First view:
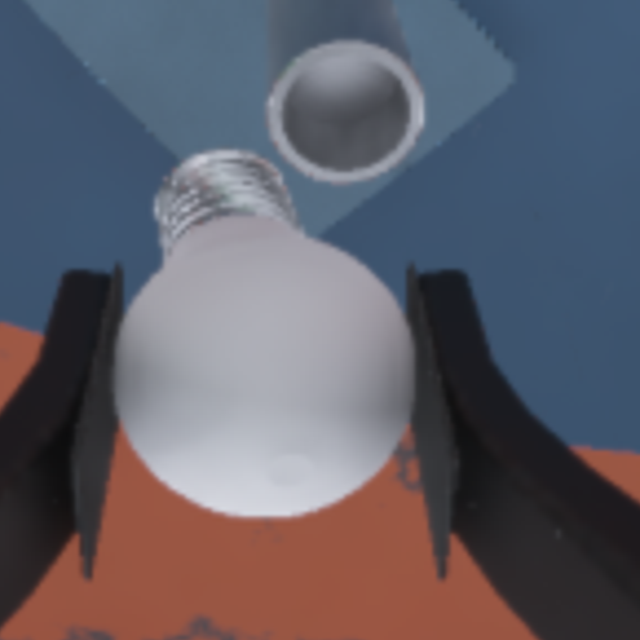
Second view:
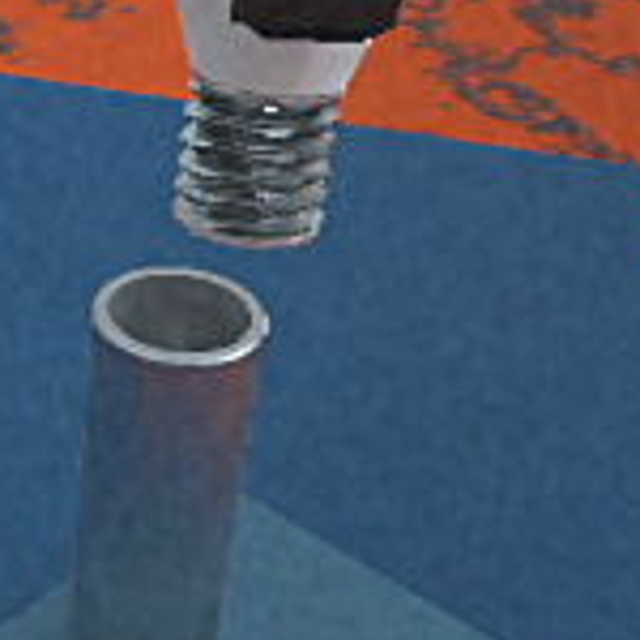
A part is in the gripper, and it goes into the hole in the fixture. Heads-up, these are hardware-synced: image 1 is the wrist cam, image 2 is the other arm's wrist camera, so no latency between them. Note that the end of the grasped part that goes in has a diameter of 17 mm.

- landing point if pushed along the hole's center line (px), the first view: (227, 130)
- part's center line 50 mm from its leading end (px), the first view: (287, 464)
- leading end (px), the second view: (244, 223)
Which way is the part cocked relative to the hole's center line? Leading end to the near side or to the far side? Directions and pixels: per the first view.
near side
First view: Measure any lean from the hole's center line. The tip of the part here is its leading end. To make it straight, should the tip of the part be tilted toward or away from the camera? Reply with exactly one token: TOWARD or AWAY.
AWAY
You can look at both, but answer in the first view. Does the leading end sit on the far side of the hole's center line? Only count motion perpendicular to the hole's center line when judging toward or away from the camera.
yes
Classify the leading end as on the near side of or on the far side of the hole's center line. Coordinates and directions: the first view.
far side
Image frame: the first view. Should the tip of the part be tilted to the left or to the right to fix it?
The tip should be tilted to the right.
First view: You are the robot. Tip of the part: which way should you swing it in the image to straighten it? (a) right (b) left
a
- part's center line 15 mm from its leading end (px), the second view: (265, 90)
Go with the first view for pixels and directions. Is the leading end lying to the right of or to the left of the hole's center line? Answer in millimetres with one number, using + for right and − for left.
-17.0
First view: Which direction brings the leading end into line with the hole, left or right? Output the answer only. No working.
right
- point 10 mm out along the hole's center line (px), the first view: (350, 144)
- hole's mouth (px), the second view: (179, 312)
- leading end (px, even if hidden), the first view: (221, 202)
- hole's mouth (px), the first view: (346, 115)
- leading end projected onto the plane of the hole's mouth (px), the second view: (221, 388)
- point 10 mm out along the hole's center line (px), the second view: (187, 242)
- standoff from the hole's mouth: 22.3 mm
